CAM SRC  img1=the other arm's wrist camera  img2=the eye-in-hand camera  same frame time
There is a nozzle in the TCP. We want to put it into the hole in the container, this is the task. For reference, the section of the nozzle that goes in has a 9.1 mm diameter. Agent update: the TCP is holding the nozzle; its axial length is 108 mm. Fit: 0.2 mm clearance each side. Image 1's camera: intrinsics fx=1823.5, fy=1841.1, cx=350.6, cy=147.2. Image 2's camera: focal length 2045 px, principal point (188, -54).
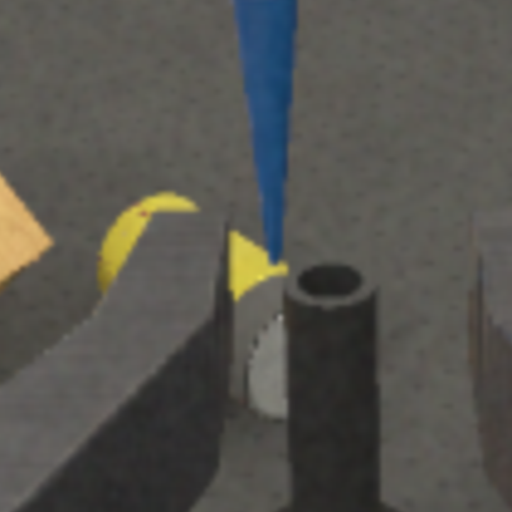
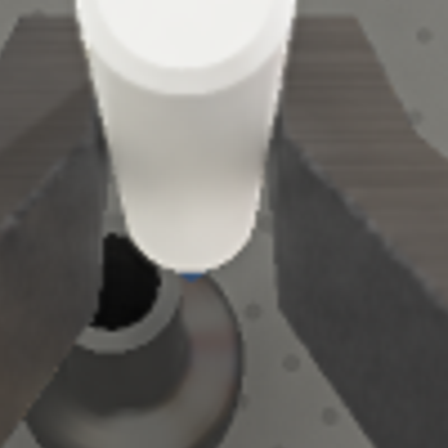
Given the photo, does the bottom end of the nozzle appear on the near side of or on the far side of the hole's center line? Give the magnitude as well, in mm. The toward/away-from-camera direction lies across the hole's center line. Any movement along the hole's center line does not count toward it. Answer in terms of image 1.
near side, 0.6 mm
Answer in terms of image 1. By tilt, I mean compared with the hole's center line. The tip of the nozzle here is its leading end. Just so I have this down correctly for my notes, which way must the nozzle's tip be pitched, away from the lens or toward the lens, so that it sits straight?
Away
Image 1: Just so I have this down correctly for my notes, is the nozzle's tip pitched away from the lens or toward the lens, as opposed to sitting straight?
Toward
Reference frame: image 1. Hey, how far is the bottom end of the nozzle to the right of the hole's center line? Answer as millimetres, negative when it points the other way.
-7.8
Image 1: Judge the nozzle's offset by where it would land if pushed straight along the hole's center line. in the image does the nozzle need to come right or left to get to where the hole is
right
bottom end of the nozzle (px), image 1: (274, 262)
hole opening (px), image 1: (330, 280)
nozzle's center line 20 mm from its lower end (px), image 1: (269, 130)
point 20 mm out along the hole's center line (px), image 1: (327, 155)
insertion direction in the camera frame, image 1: [0.01, 0.89, 0.46]
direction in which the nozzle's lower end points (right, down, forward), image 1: [0.02, 0.92, 0.40]
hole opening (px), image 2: (111, 282)
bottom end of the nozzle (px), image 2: (191, 271)
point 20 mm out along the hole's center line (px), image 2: (103, 240)
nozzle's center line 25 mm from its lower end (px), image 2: (190, 235)
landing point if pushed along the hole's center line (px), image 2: (191, 278)
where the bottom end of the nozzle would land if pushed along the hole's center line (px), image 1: (275, 284)
